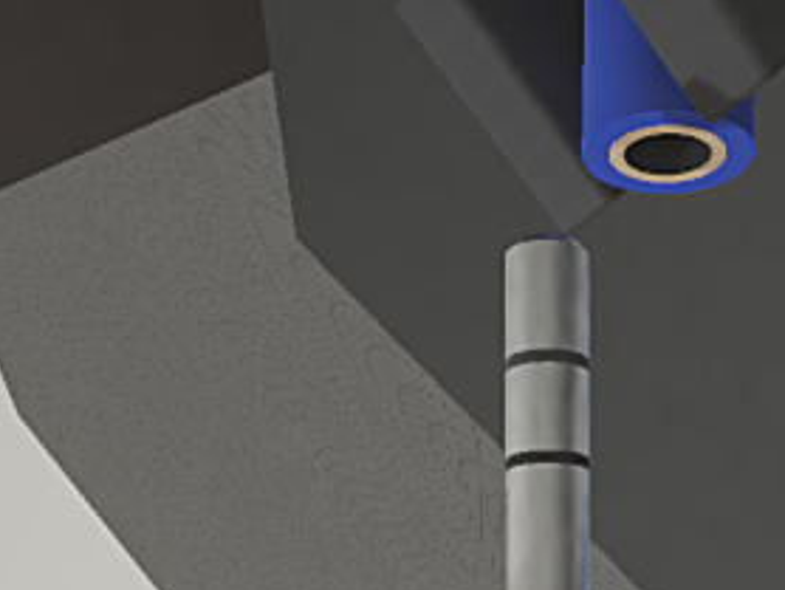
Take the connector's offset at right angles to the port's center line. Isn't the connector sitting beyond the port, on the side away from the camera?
No
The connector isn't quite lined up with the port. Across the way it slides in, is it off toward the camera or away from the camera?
toward
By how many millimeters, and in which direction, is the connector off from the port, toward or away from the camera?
5.0 mm toward the camera
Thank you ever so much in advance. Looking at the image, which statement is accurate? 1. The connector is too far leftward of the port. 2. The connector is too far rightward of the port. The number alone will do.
1
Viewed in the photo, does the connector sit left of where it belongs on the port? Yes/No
Yes
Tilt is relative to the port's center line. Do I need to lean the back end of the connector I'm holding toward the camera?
Yes.
